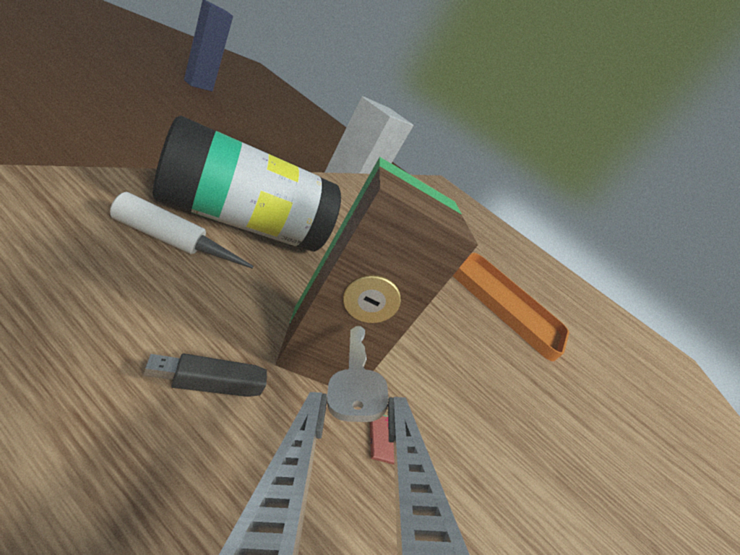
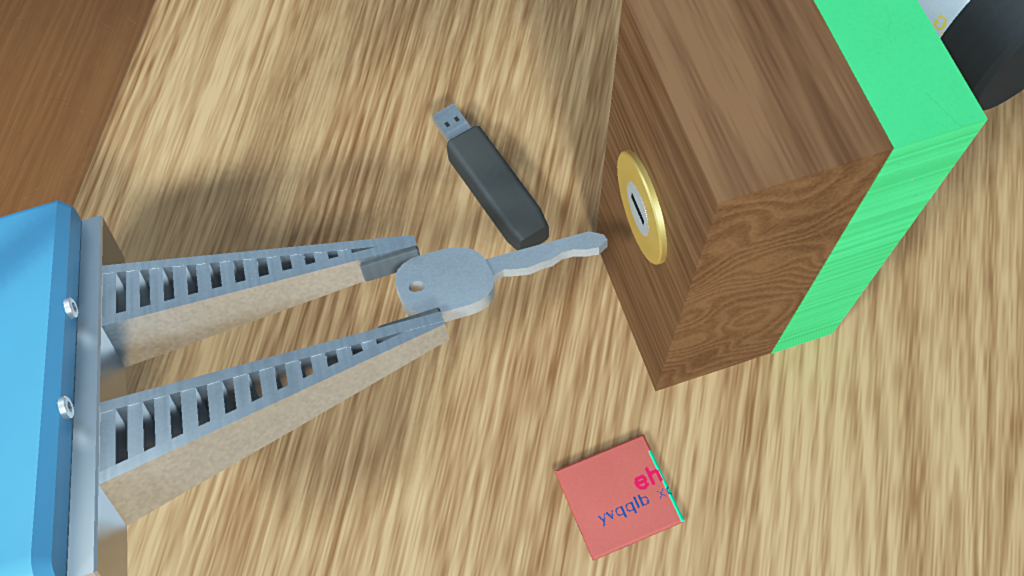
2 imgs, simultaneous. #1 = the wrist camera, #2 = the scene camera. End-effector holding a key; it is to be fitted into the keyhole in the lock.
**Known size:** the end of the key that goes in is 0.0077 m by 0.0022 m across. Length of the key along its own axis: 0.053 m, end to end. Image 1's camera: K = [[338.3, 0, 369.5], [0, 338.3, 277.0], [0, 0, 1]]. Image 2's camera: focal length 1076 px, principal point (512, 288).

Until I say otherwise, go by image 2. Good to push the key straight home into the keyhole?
Not yet. Tilt the key's tail end 2 degrees toward the bottom of the picture and 5 degrees further from the camera, pivoting on its tip. Turn it 26 degrees clockwise, as seen from its tail end. Move the key 0.005 m toward the top of the picture and 0.012 m nearer to the camera. Then push it straight in.
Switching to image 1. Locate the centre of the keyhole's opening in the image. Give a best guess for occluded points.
(371, 301)
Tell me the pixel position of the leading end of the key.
(358, 328)
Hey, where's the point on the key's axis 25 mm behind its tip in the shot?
(358, 363)
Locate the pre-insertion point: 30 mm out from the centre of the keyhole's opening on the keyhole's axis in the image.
(370, 344)
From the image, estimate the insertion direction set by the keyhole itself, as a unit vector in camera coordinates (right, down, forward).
[0.02, -0.53, 0.84]
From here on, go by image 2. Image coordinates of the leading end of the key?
(605, 240)
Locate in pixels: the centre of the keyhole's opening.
(637, 208)
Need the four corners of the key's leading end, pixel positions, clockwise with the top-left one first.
(603, 234), (607, 239), (607, 246), (604, 241)
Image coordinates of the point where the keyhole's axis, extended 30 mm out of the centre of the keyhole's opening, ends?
(518, 245)
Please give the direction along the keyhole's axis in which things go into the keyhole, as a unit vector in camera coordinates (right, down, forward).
[0.95, -0.30, 0.10]
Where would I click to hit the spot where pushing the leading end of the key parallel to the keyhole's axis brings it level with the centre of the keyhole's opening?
(633, 231)
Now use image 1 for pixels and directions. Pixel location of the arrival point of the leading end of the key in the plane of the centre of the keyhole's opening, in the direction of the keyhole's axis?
(359, 318)
